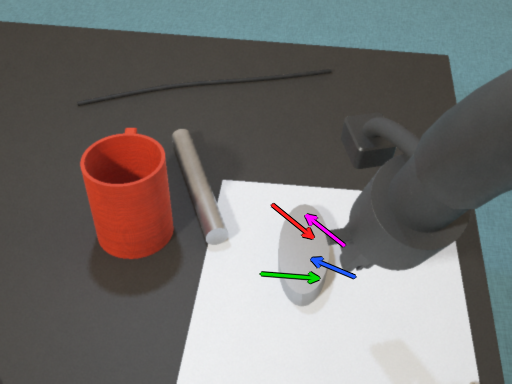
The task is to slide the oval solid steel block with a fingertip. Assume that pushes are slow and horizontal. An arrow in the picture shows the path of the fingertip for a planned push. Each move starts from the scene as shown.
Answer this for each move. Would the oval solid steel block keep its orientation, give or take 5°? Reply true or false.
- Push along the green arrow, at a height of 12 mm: false
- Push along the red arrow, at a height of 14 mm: false
